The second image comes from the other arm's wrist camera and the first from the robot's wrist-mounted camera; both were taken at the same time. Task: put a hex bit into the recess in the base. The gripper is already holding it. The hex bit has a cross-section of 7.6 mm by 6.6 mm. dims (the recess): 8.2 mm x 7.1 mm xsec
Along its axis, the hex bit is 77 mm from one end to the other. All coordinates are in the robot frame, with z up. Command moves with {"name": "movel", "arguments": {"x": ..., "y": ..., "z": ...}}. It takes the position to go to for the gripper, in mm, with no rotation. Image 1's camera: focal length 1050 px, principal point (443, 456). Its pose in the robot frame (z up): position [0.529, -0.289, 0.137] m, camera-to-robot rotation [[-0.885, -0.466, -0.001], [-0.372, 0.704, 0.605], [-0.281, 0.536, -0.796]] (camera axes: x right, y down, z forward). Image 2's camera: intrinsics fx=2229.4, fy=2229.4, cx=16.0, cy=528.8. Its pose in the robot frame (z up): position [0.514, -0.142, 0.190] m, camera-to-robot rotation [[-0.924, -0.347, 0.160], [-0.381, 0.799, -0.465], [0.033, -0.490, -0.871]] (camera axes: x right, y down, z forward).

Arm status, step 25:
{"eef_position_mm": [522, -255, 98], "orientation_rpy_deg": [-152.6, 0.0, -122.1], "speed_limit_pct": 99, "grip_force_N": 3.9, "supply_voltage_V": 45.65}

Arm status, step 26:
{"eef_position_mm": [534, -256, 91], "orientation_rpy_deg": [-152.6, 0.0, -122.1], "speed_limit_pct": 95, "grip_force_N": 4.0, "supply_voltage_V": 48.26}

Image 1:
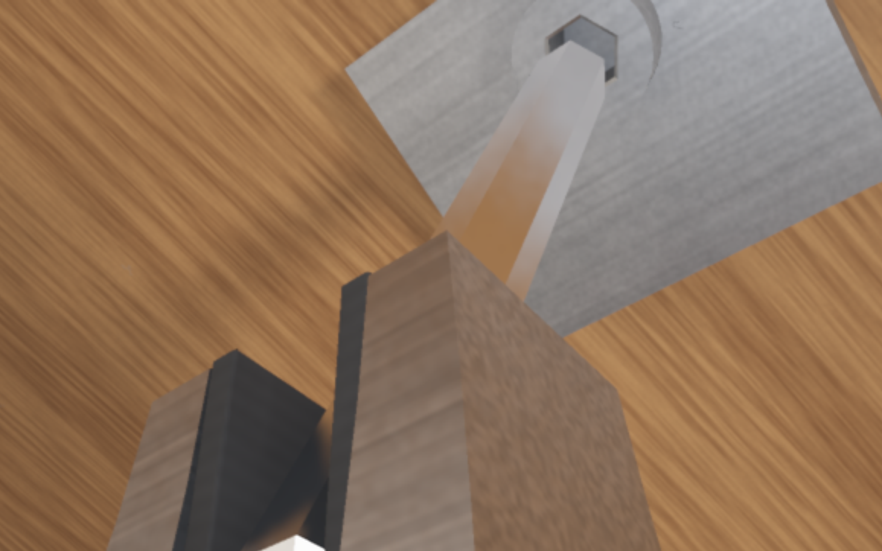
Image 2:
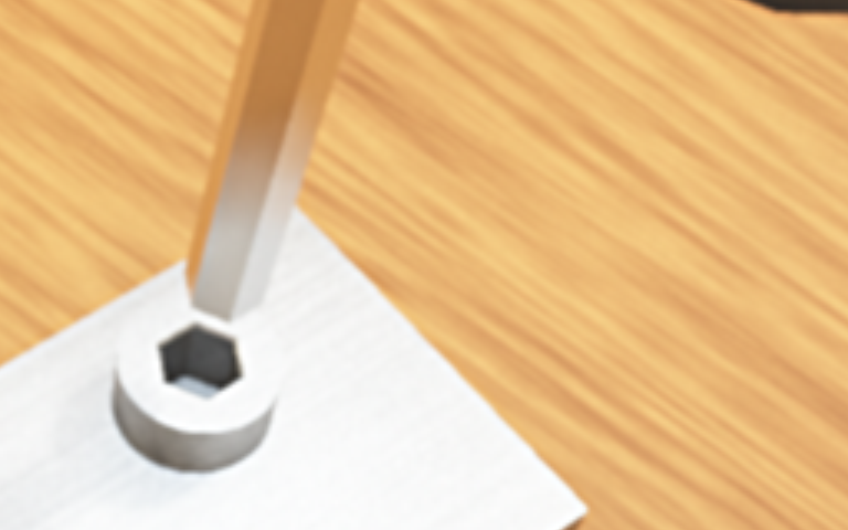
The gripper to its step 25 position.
{"name": "movel", "arguments": {"x": 522, "y": -255, "z": 98}}

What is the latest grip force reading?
4.0 N
